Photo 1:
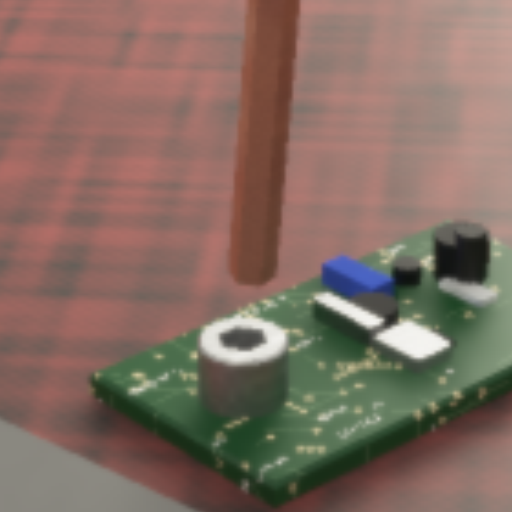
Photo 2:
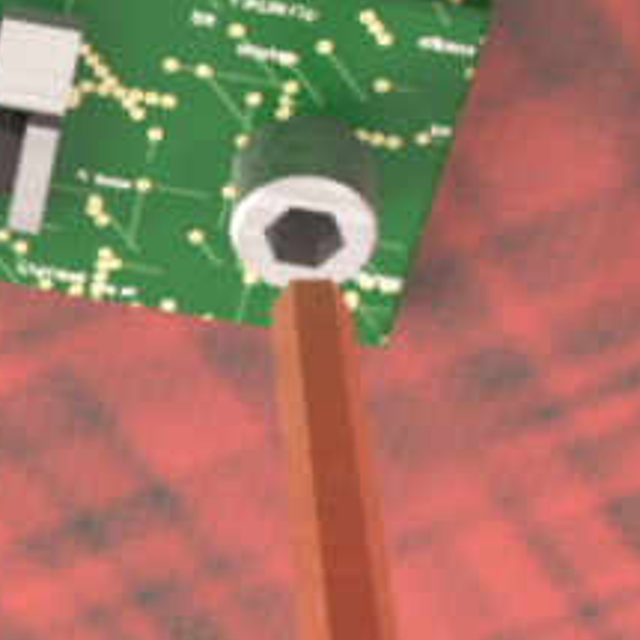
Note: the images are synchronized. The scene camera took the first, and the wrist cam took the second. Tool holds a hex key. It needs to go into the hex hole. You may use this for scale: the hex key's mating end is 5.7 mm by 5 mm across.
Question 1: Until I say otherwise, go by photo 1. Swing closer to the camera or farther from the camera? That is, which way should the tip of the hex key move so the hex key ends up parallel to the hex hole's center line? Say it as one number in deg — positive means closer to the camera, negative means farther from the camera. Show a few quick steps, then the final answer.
If it were straight, the hex key would be seen about 62° from end-on
It's seen about 54° from end-on
Its tail end leans 62 - 54 = 8° closer to the camera, so its tip points farther from the camera
Answer: 8
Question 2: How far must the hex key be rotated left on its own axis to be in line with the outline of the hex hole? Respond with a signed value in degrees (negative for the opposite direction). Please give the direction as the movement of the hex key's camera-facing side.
9
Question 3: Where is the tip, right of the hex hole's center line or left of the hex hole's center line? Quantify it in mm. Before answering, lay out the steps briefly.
Tip at x=251, y=275, hex hole at x=242, y=338
Gap along the axis ≈ 9.3 mm
Pushed straight in, it lands at x=252, y=344
Its miss has a component of 9.4 px right
Scale that way ≈ 8.39 px/mm
Offset = 9.4 / 8.39 = 1.1 mm
Answer: right, 1.1 mm
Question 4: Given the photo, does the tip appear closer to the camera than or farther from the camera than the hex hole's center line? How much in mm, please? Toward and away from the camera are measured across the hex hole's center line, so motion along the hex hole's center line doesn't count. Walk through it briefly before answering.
Photo 1: tip at x=251, y=275, hex hole at x=242, y=338
Photo 2: tip at x=309, y=305, hex hole at x=304, y=237
Let g be the gap along the axis, d the offset away from photo 1's camera, and s the offset to the right in photo 1
s ≈ 1.1 mm
In photo 1 it looks 7.4 mm out along the axis: 0.87 g + 0.49 d = 7.4
In photo 2 it looks 0.4 mm across the axis (right is positive): -0.8 d - 0.59 s = 0.4
Solving: g = 9.2 mm, d = -1.3 mm
Answer: closer, 1.3 mm
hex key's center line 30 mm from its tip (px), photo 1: x=269, y=51
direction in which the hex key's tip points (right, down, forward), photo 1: [-0.02, 0.78, 0.62]
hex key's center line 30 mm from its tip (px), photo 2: x=344, y=600
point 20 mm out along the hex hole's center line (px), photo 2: x=303, y=433
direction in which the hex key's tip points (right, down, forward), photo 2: [-0.04, -0.39, 0.92]
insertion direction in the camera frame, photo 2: [0.03, -0.51, 0.86]
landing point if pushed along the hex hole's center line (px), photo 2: x=310, y=220
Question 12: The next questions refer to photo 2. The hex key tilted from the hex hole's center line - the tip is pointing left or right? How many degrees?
left, 4°
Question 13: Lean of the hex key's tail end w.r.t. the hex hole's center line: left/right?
right
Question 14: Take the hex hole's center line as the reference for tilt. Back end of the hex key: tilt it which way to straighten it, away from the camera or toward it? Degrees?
Away from the camera, 8°
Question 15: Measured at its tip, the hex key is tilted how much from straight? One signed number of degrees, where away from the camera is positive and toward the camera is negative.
+8°
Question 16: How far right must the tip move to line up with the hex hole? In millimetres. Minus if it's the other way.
-0.4
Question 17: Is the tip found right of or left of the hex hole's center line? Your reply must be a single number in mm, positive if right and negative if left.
0.4
